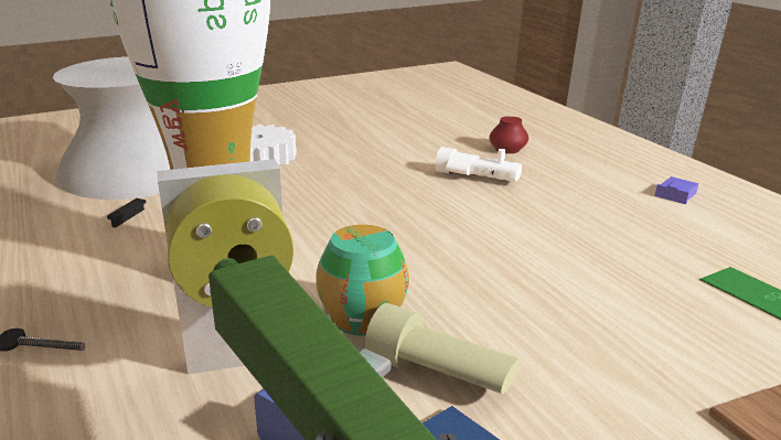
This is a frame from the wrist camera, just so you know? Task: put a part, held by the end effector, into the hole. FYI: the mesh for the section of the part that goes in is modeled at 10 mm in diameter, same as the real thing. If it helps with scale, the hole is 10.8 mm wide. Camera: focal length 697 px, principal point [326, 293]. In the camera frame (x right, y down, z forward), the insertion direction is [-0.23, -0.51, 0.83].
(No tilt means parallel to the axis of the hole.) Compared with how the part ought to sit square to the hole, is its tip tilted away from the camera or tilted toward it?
Toward it

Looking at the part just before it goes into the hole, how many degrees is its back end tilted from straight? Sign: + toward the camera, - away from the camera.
-2.7°

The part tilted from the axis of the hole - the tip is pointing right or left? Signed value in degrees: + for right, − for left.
-15.3

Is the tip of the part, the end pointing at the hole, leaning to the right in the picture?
No

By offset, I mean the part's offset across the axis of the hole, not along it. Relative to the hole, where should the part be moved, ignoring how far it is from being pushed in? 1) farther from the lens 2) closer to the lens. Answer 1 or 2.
1

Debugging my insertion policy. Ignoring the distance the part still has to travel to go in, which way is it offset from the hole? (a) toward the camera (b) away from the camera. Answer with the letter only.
a
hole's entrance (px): [242, 257]
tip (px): [225, 270]
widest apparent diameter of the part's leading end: 28 px
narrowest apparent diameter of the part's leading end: 23 px
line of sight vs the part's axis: 34.7 deg
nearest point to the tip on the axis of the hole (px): [247, 276]
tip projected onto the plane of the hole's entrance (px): [221, 251]
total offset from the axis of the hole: 0.0079 m
